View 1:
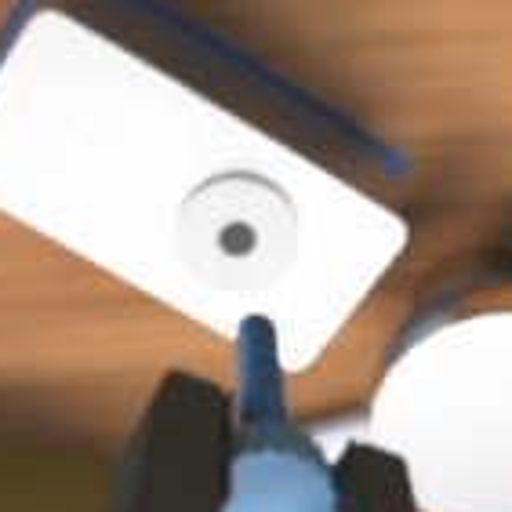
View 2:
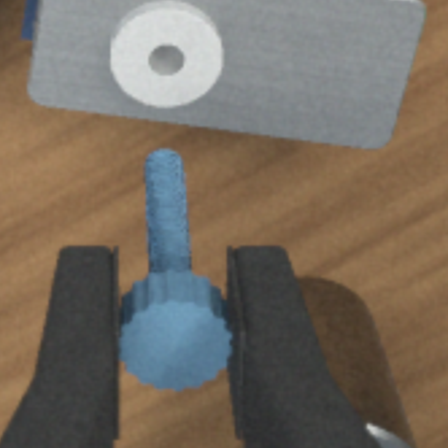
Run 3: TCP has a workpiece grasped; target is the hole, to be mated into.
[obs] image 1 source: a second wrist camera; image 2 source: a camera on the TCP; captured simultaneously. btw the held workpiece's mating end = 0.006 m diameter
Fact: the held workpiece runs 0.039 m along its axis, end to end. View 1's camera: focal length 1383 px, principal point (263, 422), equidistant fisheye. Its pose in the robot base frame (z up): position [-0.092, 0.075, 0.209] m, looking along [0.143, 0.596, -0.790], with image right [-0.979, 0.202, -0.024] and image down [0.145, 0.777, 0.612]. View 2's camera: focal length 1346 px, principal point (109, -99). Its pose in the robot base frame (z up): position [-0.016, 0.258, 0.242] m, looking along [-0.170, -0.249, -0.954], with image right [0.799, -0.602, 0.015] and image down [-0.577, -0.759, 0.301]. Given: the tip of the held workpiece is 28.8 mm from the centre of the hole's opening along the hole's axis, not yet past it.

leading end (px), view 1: (256, 329)
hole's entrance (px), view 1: (237, 239)
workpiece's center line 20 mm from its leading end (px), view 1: (261, 411)
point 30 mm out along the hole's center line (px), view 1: (242, 337)
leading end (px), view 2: (163, 164)
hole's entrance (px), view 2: (166, 60)
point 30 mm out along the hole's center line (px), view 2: (174, 162)
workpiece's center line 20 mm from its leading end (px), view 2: (169, 249)
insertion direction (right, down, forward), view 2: [0.00, -0.40, 0.92]
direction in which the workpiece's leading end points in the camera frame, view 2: [0.00, -0.40, 0.92]
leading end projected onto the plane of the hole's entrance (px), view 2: (157, 66)
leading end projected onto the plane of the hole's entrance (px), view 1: (250, 236)

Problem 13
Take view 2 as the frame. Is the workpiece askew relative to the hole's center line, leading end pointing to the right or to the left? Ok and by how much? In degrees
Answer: 0°
